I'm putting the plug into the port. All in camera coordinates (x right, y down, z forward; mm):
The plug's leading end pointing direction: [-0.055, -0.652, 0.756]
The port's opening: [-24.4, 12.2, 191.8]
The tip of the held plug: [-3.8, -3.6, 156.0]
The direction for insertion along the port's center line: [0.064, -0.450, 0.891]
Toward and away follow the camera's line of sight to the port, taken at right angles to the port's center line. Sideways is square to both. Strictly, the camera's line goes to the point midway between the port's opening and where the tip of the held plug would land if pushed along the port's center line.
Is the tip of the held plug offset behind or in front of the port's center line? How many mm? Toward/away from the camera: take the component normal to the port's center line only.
35 mm in front
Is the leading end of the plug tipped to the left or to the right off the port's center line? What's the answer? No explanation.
left
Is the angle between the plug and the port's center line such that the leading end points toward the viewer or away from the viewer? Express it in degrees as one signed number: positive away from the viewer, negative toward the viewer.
-12
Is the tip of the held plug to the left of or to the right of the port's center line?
right
